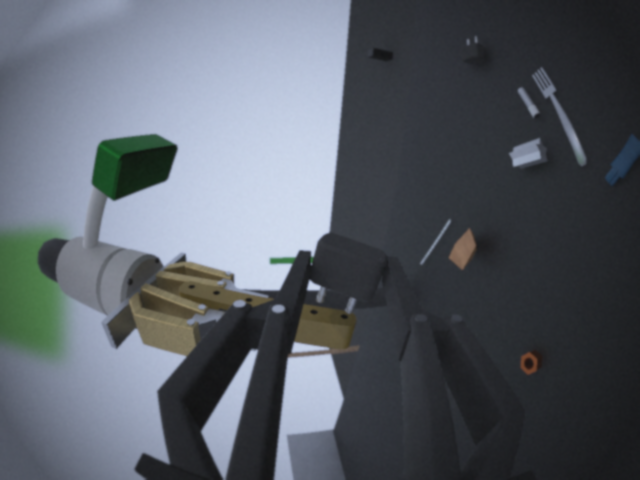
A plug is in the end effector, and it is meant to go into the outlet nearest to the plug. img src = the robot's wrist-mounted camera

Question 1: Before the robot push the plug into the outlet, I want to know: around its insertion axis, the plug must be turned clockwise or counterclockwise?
Counterclockwise
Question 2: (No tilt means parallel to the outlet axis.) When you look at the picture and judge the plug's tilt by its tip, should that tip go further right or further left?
The tip should go further right.
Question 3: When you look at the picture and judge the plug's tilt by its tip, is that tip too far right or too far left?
The tip is too far left.
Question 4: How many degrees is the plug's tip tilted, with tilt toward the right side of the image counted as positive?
-6°
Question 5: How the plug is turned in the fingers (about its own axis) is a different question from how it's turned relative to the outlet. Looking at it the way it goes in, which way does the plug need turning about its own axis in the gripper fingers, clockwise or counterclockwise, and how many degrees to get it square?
11° counterclockwise
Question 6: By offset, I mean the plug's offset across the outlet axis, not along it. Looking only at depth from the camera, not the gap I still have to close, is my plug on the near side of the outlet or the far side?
It's on the far side.
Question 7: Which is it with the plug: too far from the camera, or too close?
Too far from the camera, 1.8 mm.
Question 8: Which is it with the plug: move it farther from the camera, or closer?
Move it closer to the camera, 1.8 mm.
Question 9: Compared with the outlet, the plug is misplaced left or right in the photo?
Right
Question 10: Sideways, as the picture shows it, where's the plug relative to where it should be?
Too far right
